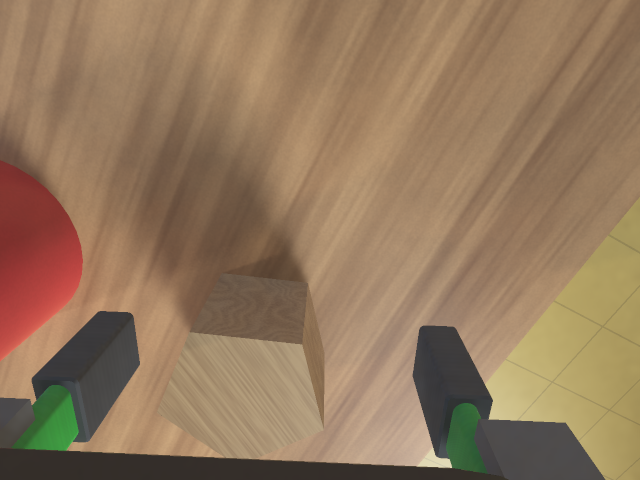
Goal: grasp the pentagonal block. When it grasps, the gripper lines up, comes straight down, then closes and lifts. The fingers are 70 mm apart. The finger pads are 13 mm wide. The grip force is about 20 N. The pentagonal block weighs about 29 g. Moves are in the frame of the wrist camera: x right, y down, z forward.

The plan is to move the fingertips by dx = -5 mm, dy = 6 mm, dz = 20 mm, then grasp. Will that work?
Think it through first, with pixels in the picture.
Open fingertips: (150, 344) and (382, 354)
Their height above the table: 18 mm
Way in: clear.
The fingers overlap it by 16 mm from their tips.
Width at the pads: 42 mm
Once gripped, the pads press on it about 20° from head-on.
Weight: about 29 g
Center of mass: (252, 359), 4 mm horizontally from the middle of where it's gripped
The pads can hold that.
Answer: Yes.
